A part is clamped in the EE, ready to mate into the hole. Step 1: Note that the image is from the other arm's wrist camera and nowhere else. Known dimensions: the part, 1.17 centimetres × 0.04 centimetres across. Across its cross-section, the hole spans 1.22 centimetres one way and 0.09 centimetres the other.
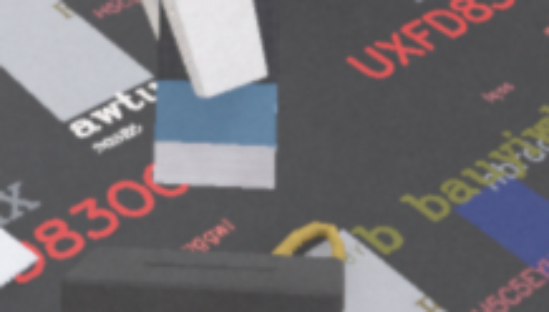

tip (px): [213, 185]
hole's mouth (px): [208, 266]
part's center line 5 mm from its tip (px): [215, 133]
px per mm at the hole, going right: 10.4
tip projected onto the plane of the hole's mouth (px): [212, 264]
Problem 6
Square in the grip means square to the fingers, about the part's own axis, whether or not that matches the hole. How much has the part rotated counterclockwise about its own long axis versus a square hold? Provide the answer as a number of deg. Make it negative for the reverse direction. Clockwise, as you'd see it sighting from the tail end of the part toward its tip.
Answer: -24.5
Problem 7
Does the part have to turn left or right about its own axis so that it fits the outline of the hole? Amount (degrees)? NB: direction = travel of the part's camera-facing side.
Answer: left, 0.5 degrees
